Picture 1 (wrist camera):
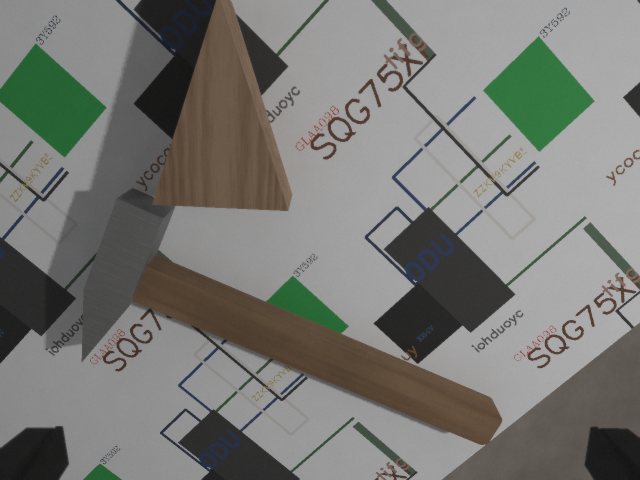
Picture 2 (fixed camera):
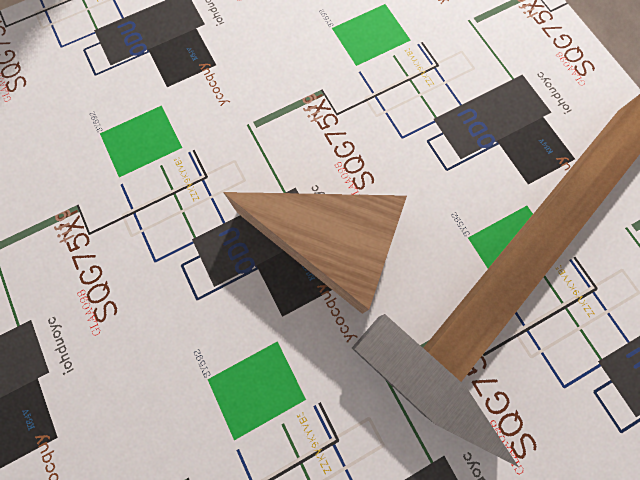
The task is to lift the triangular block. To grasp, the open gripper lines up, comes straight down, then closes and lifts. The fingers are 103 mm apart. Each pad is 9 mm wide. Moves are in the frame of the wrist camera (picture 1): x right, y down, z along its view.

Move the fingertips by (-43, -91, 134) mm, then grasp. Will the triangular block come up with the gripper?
Yes.
